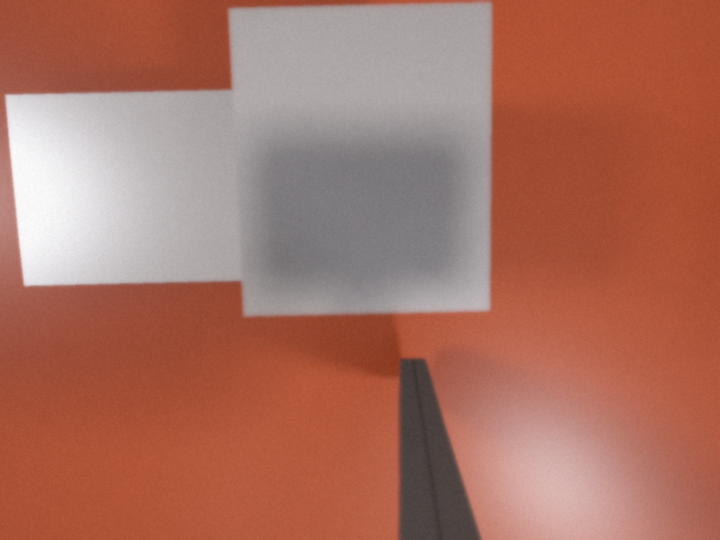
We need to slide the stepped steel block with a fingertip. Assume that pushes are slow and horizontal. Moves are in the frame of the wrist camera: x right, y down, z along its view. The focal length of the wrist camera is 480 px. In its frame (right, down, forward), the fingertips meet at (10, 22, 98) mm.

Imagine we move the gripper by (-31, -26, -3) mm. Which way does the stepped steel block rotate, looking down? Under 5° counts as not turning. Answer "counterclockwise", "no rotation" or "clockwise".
clockwise

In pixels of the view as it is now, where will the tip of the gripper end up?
(257, 247)

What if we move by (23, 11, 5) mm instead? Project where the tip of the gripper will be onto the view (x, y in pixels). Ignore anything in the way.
(514, 422)
